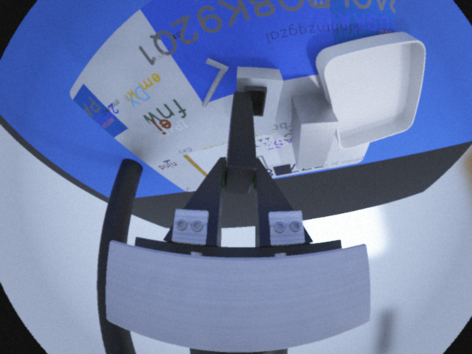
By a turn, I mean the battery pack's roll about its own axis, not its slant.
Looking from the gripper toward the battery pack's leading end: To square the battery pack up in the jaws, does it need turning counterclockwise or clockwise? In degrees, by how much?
7.2 degrees counterclockwise
